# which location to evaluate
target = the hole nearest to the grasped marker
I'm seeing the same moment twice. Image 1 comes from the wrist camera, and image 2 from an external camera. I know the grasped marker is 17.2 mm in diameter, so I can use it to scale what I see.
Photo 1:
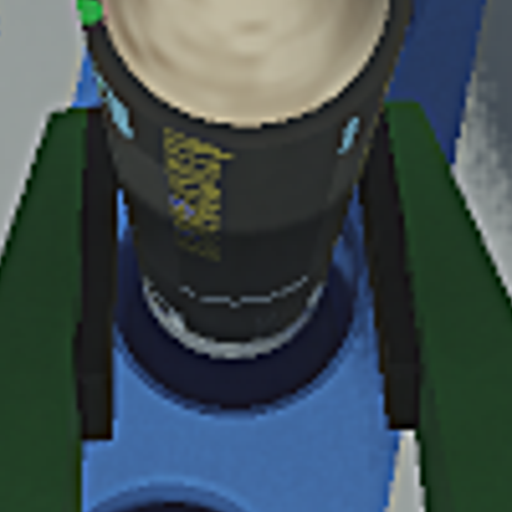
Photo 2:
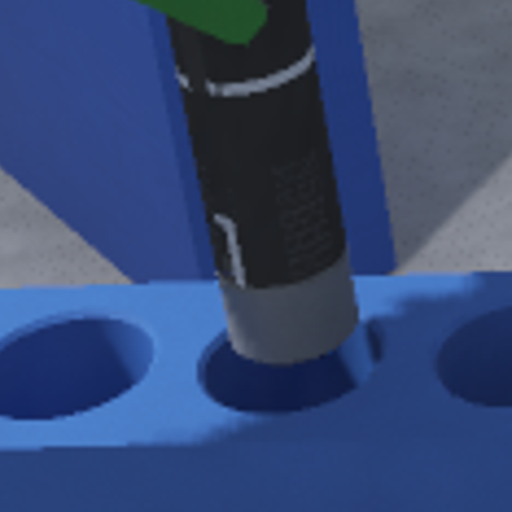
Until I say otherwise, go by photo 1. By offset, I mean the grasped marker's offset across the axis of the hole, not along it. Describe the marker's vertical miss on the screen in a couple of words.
Too far up

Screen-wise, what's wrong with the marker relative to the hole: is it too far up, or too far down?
It's too far up on the screen.

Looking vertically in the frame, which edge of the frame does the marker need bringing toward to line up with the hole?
The bottom edge
